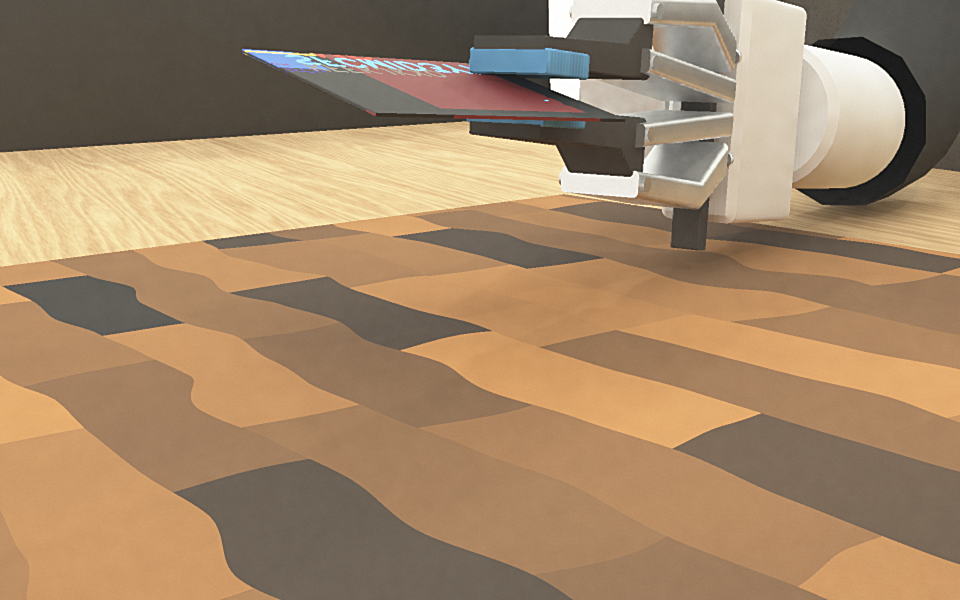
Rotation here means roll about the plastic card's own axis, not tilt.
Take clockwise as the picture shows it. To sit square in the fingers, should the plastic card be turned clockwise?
No
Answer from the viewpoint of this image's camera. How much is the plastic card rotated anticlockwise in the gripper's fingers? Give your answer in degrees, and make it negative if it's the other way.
-15
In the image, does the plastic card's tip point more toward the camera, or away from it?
Toward
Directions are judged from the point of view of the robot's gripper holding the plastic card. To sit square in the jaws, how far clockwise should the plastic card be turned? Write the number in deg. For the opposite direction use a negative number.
+15
